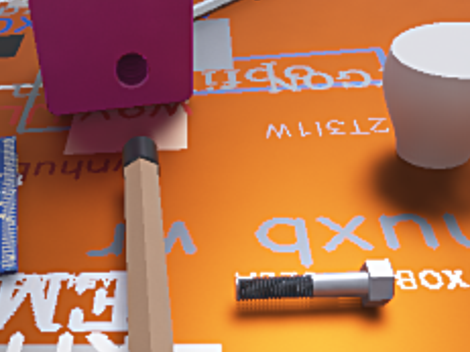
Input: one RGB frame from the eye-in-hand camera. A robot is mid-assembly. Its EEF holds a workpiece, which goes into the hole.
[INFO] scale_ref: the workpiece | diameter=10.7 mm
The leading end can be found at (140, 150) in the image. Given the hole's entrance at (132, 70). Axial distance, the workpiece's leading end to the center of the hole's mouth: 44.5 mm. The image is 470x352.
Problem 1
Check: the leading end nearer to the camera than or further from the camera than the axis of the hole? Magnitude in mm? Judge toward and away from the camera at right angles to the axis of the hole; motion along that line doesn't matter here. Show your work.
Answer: Leading end at (140, 150), hole at (132, 70)
Gap along the axis ≈ 44.5 mm
Pushed straight in, it lands at (133, 84)
Its miss has a component of 13.6 px further from the camera
Scale that way ≈ 2.85 px/mm
Offset = 13.6 / 2.85 = 4.8 mm
Final answer: 4.8 mm further
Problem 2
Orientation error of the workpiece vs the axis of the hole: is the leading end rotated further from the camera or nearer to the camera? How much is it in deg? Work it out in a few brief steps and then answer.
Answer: If it were straight, the workpiece would be seen about 30° from end-on
It's seen about 30° from end-on
Its back end leans 30 - 30 = 0°
Final answer: 0°
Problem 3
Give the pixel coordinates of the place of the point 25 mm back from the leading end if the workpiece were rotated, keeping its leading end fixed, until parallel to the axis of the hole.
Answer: (144, 198)
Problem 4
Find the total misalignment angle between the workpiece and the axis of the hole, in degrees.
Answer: 1
